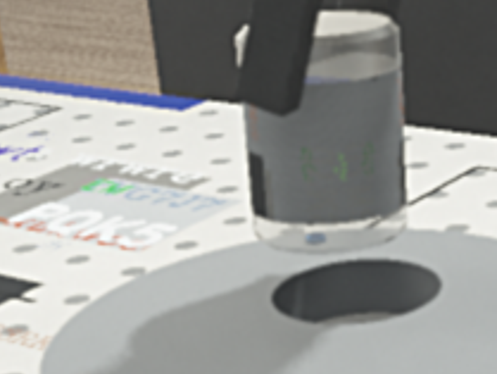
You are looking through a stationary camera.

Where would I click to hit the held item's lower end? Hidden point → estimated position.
[331, 233]
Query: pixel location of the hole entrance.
[356, 290]
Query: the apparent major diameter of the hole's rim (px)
171
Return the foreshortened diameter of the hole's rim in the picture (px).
65
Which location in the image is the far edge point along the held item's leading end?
[329, 214]
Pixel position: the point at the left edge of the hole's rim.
[270, 298]
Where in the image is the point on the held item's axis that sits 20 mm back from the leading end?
[325, 149]
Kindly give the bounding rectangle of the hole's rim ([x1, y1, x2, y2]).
[271, 258, 441, 325]
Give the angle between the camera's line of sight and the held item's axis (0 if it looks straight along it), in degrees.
74
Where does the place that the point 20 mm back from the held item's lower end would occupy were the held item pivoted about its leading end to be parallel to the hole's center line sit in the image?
[323, 151]
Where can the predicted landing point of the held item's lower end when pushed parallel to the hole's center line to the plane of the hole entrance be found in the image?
[336, 288]
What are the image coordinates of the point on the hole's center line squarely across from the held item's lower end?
[351, 235]
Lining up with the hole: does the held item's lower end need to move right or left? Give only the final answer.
Right
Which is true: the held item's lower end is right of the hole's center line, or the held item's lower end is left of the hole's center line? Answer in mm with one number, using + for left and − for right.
4.5
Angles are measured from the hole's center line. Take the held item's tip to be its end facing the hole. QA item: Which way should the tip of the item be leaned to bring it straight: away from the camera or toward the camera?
The tip should be leaned 4° away from the camera.
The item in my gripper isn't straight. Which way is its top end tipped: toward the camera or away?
Away from the camera.
